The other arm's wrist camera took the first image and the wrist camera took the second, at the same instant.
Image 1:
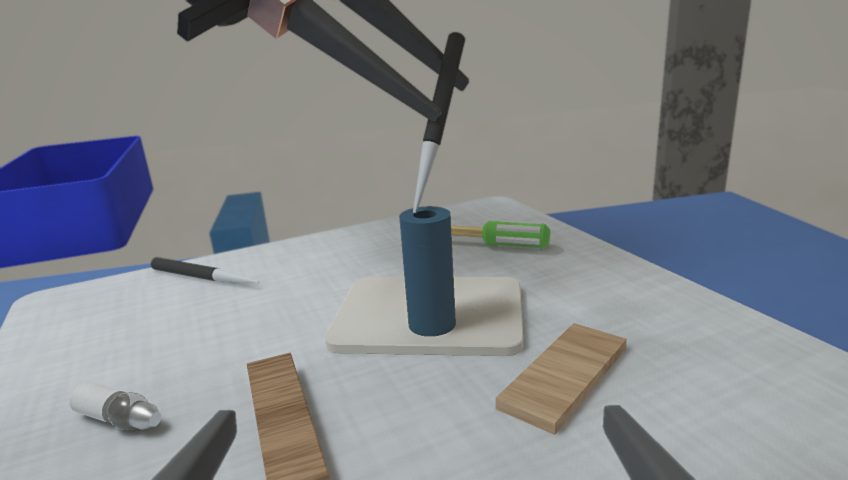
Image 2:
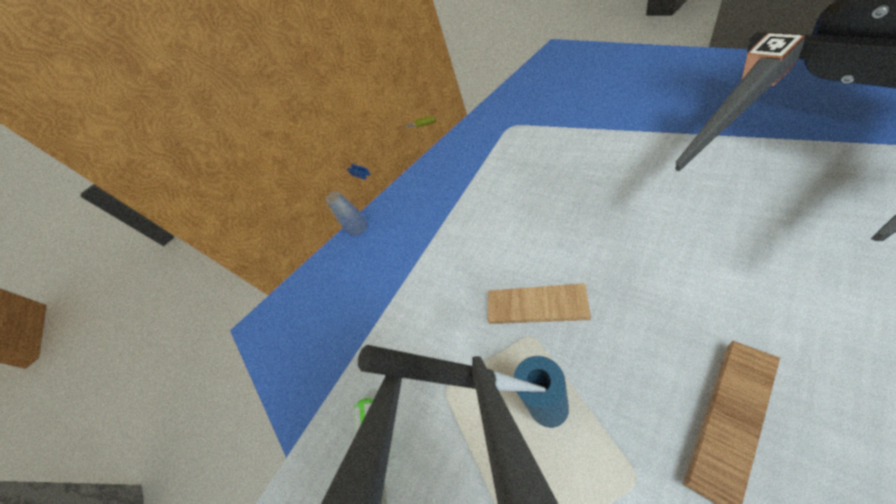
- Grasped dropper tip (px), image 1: [414, 213]
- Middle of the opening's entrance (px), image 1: [424, 214]
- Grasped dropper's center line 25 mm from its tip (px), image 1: [427, 160]
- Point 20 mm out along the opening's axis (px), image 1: [421, 170]
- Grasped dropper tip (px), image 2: [544, 389]
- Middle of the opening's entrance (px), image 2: [538, 380]
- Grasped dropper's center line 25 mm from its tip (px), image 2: [504, 382]
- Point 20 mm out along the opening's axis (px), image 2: [534, 367]
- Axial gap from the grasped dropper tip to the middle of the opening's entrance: 0.6 mm
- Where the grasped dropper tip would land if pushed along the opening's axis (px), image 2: [544, 390]
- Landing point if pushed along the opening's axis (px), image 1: [414, 214]
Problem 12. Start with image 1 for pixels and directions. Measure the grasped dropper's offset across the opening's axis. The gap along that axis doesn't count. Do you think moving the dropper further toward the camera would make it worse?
No
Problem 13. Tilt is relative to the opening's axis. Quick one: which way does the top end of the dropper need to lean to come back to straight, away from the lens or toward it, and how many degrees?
Toward the lens, 30.9°
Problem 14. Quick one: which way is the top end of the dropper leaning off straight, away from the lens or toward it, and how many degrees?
Away from the lens, 30.9°
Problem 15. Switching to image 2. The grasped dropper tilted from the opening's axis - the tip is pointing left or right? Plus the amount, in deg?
34.8 degrees right
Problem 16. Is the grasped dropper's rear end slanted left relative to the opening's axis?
Yes
